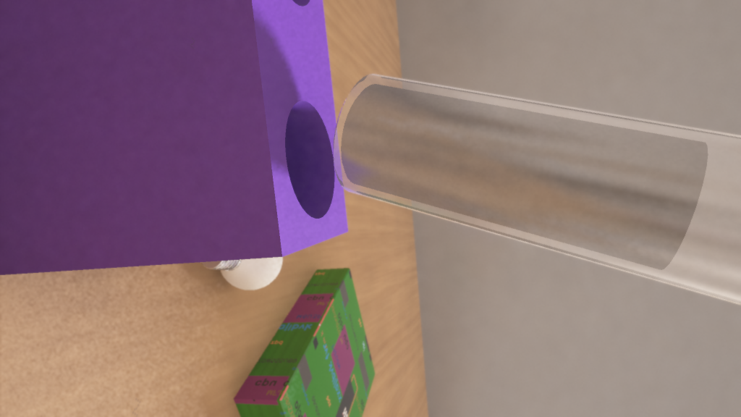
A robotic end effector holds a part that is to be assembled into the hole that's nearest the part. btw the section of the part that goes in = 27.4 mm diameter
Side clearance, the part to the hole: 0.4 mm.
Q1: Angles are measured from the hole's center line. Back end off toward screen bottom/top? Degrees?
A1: Toward screen bottom, 19°

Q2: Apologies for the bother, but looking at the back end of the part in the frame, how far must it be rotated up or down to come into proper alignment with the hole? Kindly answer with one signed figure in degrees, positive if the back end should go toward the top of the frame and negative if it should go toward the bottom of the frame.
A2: +19°

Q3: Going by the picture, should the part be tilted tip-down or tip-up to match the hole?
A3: tip-down

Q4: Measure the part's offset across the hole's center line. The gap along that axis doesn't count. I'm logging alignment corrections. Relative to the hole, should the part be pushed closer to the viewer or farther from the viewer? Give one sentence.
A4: It should be pushed closer to the viewer.

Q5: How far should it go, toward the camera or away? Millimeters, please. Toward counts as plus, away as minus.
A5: +1.1 mm

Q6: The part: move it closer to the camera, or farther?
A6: Closer

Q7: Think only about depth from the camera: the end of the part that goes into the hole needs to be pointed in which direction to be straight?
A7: Toward the camera

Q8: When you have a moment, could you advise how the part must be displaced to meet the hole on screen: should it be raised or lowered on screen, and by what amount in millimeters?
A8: Lowered, 4.5 mm

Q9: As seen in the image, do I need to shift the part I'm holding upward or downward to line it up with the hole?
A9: downward

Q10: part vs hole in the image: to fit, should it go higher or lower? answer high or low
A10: low
